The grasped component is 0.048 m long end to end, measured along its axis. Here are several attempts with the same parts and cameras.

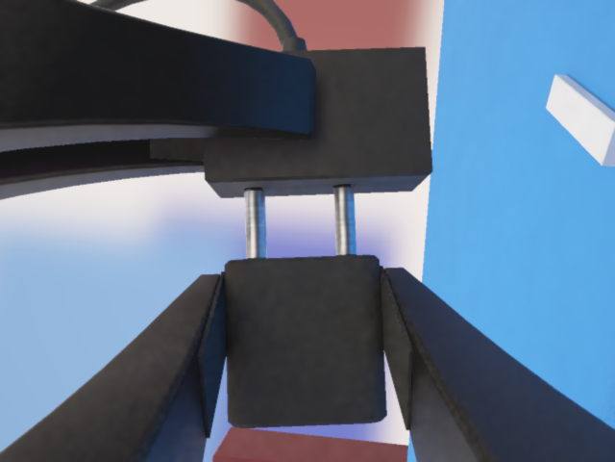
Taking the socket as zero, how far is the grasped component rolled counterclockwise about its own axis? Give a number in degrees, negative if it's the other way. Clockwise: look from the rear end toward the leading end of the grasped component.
0
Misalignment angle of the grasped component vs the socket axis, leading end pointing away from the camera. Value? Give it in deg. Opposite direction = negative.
0
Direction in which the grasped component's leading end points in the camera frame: [-0.04, -0.99, 0.11]

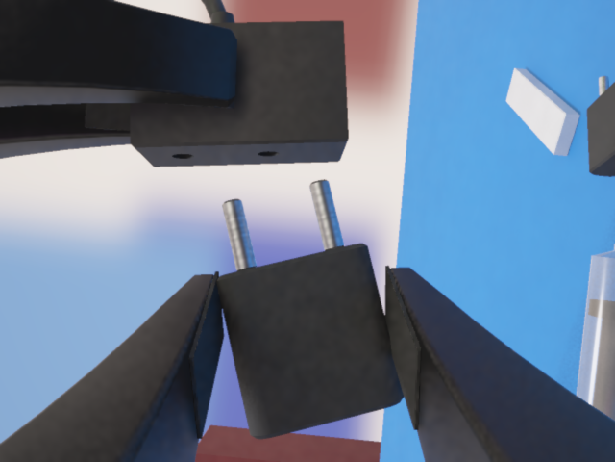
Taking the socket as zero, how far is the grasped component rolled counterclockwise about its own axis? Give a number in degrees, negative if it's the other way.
-2
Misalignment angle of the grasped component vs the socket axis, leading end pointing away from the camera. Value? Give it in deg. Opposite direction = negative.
0
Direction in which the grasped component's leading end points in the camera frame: [-0.23, -0.97, 0.09]

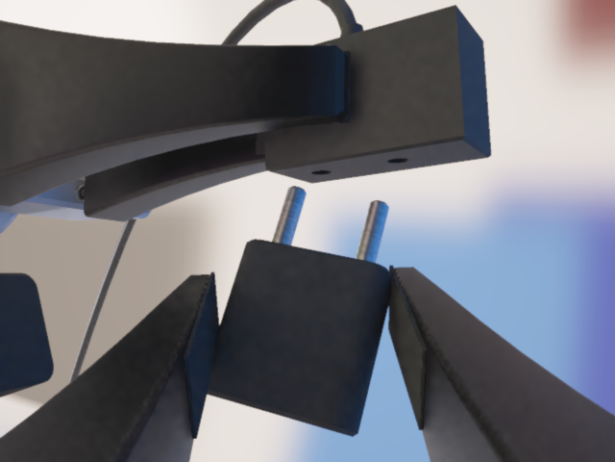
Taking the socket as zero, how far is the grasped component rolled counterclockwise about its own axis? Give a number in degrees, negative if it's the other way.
-17
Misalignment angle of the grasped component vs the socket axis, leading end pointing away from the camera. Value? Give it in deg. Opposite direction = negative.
13
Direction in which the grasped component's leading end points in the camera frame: [0.27, -0.92, 0.29]
